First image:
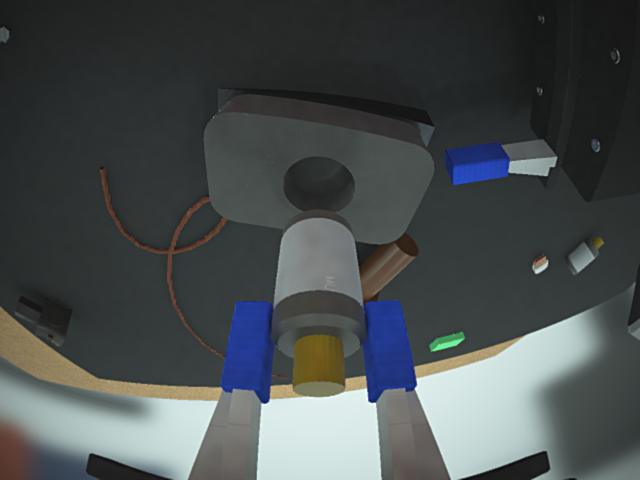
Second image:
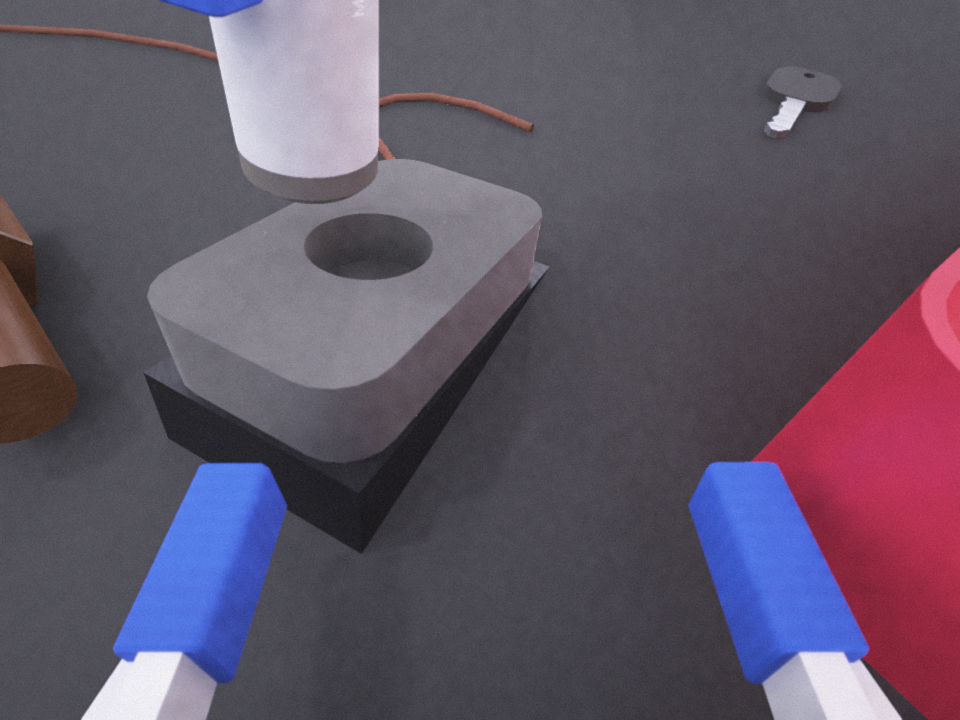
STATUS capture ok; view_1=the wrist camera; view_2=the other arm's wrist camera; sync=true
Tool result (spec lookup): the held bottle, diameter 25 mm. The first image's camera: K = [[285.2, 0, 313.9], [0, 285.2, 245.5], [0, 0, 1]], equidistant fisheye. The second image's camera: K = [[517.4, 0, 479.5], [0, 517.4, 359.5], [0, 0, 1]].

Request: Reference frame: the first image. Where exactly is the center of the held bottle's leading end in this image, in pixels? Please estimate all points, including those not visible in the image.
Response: (317, 234)

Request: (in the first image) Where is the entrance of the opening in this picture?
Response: (318, 187)

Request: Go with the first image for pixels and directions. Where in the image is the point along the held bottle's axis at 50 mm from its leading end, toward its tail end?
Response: (318, 369)

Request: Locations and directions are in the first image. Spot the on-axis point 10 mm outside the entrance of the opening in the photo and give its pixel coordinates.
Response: (316, 205)

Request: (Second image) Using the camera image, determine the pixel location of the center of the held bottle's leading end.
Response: (312, 173)

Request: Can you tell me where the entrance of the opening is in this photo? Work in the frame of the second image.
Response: (369, 243)

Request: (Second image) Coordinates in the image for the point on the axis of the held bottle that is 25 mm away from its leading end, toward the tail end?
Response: (298, 29)

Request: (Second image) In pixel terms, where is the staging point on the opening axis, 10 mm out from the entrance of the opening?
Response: (367, 198)

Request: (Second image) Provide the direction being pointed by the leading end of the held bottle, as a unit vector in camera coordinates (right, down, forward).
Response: [-0.15, 0.65, 0.75]

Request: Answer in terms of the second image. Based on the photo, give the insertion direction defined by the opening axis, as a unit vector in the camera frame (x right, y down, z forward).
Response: [-0.09, 0.73, 0.68]

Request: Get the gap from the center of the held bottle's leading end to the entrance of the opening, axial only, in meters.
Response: 0.0127 m

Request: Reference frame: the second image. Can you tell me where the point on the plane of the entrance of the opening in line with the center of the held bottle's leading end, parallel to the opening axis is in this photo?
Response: (320, 231)

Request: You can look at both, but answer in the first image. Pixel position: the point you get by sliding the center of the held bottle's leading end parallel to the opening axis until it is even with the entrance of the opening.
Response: (320, 211)

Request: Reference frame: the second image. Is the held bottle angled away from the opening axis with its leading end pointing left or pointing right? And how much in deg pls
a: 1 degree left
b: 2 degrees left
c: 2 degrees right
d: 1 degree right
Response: b

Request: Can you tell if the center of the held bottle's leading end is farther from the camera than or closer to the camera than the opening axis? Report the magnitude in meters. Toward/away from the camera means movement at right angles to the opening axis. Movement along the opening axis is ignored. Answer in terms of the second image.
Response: farther, 0.0056 m

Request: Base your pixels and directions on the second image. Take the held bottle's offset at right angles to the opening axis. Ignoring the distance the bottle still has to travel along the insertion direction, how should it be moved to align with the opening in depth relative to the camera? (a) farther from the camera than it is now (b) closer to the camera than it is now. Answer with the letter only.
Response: b

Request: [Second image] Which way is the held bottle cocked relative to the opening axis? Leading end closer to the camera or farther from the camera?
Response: farther

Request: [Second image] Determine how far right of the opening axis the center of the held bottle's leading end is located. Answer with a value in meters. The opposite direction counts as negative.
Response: -0.0098

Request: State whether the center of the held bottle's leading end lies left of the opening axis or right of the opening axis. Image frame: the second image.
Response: left

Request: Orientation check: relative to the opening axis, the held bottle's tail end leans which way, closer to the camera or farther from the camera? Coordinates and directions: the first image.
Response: closer
